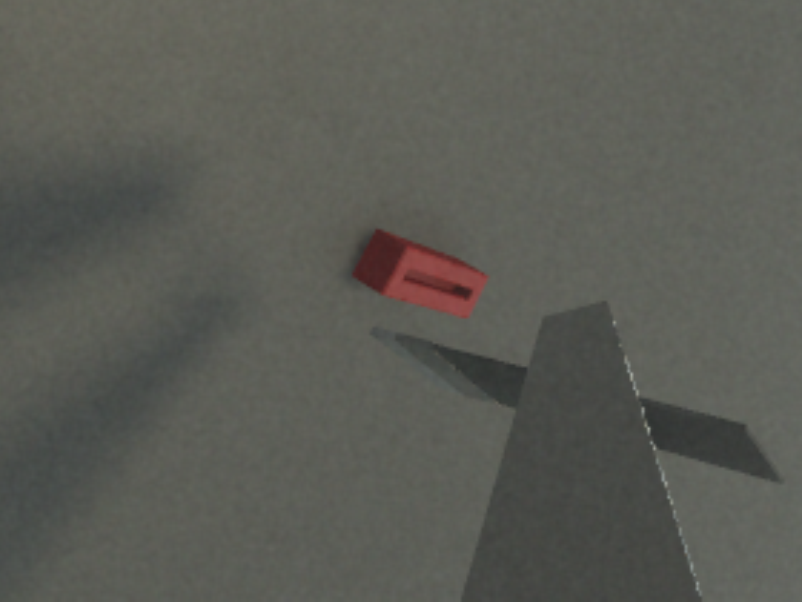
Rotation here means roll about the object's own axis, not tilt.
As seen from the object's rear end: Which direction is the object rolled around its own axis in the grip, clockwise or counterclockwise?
counterclockwise
